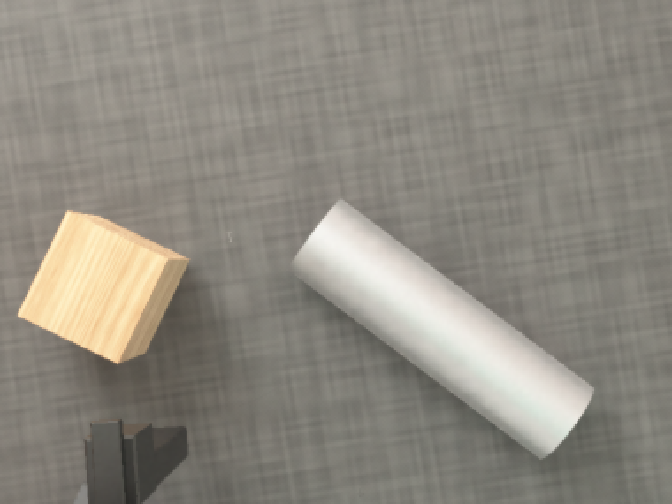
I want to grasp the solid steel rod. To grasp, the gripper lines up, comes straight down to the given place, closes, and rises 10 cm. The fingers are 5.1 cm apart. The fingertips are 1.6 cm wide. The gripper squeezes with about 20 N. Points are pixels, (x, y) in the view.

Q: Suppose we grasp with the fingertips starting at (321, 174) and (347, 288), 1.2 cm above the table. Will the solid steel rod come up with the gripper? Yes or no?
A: No
